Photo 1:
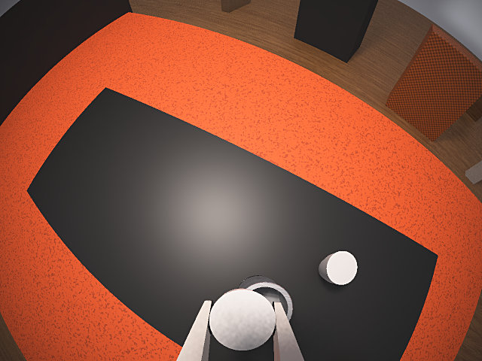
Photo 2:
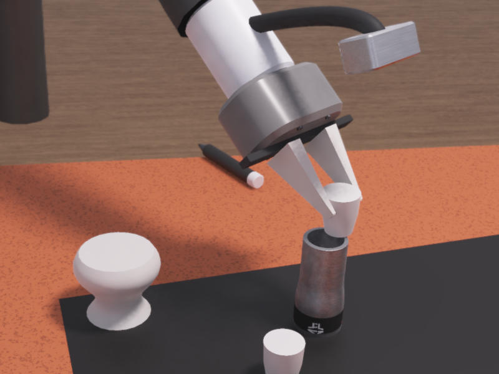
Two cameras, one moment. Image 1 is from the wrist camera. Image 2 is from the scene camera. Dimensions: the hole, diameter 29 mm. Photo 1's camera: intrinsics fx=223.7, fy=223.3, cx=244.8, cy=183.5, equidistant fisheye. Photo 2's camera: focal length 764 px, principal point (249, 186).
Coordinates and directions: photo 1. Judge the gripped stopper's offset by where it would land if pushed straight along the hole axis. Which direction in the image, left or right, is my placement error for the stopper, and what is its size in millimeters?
Left, 14.7 mm
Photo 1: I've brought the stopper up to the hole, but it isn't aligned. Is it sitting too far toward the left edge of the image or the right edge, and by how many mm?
The left edge, 14.7 mm
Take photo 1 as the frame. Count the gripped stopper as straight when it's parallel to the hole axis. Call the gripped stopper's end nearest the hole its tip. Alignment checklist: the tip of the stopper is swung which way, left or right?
left
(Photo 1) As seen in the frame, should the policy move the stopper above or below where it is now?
Below
